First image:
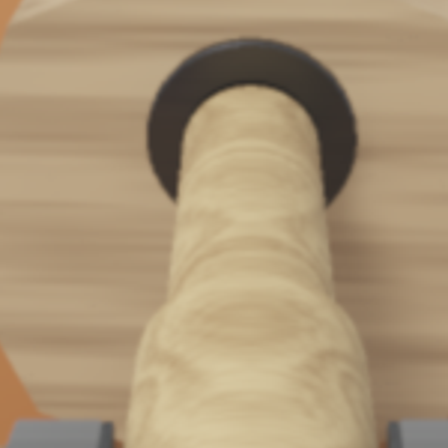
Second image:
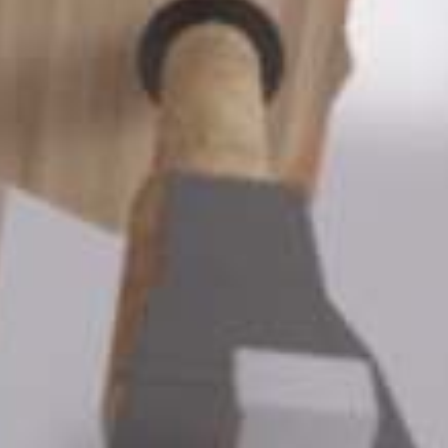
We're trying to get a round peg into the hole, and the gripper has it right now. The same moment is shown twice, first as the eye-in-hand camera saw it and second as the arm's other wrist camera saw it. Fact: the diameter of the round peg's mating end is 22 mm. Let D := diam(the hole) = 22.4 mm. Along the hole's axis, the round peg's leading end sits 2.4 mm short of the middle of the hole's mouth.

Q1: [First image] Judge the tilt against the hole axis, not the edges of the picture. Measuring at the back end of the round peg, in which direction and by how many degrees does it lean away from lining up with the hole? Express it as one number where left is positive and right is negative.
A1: -2°

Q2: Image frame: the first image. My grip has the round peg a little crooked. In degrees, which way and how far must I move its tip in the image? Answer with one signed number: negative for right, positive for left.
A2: -2°

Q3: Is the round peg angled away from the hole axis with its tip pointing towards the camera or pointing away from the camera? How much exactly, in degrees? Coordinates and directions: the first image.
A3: 1° away

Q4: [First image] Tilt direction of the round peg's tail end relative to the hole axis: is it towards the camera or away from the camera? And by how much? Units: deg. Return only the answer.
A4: 1° towards
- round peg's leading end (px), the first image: (250, 149)
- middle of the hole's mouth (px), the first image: (251, 142)
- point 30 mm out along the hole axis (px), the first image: (243, 226)
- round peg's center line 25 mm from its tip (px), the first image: (250, 218)
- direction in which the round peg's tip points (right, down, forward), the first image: [0.00, -0.43, 0.90]
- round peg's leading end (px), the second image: (211, 66)
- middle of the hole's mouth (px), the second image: (211, 63)
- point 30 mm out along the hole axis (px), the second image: (211, 115)
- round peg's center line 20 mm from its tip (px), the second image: (210, 104)
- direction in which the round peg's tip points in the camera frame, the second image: [0.00, -0.43, 0.90]
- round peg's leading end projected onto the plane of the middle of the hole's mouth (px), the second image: (211, 63)
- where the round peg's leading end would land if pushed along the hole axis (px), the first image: (251, 143)
